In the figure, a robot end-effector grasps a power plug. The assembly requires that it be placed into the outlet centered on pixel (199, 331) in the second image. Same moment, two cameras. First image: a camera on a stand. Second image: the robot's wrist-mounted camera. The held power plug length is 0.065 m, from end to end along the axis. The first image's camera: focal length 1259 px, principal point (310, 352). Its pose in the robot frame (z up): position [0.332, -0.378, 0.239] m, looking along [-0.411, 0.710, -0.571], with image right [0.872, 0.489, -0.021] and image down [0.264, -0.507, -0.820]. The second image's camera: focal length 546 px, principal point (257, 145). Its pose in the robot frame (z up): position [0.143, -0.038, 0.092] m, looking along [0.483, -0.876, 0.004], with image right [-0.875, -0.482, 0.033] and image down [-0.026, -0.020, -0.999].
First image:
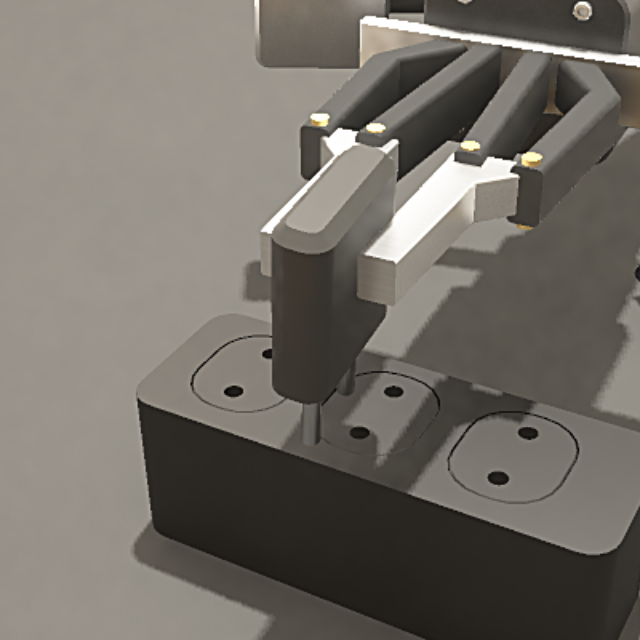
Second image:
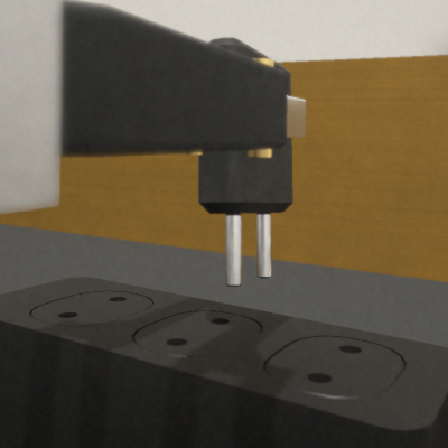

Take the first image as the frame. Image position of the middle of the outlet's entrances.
(377, 411)

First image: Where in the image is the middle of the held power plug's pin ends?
(328, 415)

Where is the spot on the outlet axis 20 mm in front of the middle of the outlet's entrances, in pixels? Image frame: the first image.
(377, 346)

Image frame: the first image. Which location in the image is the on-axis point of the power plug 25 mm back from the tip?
(331, 335)

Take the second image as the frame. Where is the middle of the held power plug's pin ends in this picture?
(249, 281)

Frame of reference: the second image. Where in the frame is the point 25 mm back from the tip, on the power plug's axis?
(249, 191)

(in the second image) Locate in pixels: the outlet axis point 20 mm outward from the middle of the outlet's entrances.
(202, 252)

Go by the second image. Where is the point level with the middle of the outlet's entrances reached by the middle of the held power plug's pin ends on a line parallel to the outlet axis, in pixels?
(248, 316)

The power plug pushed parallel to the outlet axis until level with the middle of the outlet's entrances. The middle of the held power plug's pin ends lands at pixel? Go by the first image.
(329, 446)

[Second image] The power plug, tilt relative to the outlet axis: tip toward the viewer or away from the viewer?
toward

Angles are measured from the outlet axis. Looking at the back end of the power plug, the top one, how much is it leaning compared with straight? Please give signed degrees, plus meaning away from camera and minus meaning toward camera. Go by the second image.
+6°

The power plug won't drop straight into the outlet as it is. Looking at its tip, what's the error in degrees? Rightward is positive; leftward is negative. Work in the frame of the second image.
+2°

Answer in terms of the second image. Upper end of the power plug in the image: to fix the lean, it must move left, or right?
right

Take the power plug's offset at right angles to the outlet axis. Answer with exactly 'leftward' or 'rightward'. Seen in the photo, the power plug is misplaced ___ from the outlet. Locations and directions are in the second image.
rightward

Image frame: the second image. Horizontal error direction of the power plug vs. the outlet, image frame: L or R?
R

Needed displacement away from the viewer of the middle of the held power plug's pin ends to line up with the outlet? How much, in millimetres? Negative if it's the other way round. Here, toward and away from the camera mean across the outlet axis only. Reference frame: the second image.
-13

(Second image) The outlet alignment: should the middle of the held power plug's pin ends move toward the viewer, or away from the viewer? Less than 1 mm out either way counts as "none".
toward
